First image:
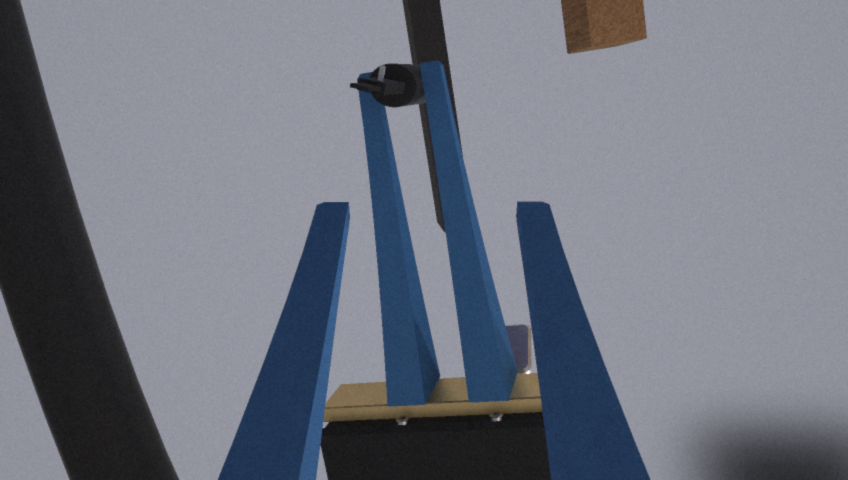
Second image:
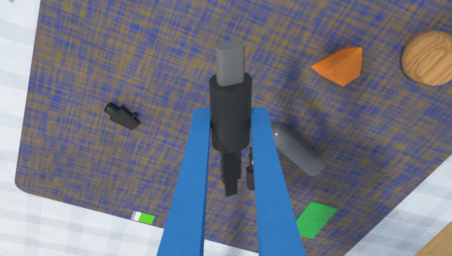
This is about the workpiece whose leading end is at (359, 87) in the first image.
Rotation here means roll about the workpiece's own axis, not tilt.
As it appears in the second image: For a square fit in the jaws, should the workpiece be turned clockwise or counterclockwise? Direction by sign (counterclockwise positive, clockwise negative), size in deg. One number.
-20
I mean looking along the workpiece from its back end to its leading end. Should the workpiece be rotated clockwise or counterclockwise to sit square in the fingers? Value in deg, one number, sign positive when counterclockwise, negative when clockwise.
-20
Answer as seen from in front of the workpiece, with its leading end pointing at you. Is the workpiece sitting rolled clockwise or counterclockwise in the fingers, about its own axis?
Clockwise
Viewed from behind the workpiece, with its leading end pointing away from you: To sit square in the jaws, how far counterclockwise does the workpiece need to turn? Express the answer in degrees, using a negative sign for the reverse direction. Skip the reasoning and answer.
-20
